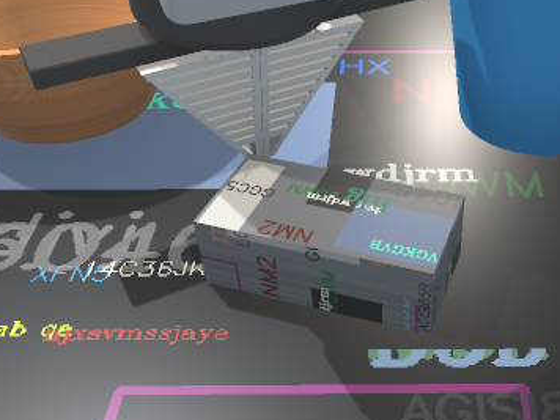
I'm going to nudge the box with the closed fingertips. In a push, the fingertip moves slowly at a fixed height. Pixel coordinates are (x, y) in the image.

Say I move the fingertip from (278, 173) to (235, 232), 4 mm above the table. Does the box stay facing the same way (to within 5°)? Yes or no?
No
